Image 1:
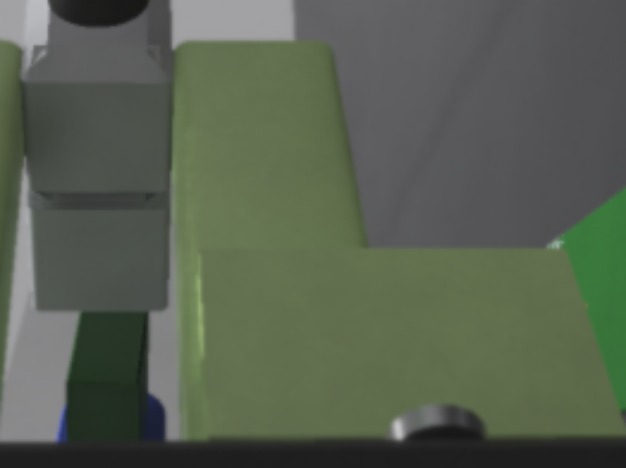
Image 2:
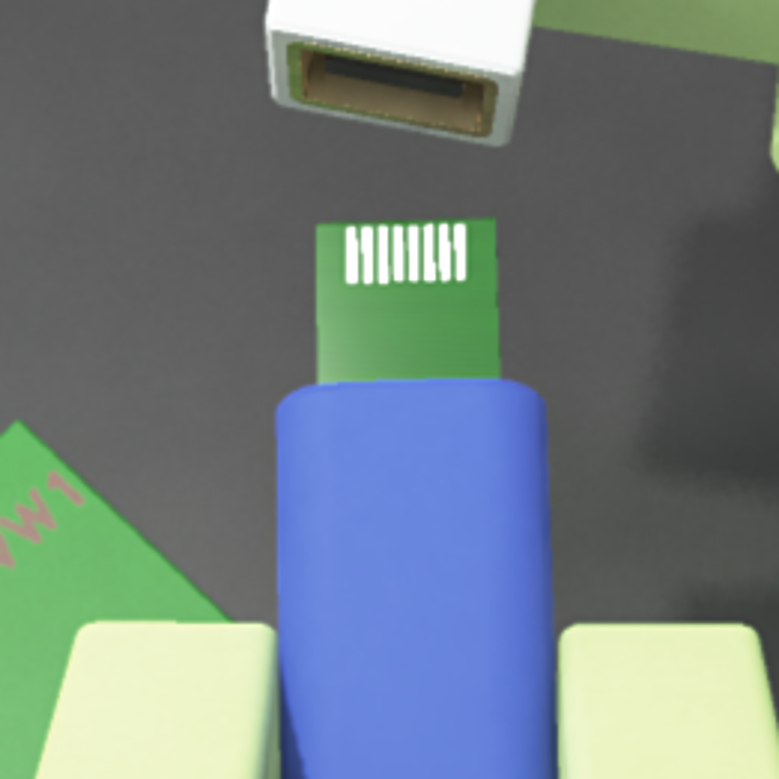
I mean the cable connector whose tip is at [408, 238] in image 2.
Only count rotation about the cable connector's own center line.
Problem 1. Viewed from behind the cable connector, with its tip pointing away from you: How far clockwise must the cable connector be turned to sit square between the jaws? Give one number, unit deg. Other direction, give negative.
2
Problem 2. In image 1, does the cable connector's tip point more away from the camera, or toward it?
toward
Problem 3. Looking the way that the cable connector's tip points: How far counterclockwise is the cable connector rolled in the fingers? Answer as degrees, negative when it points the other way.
2
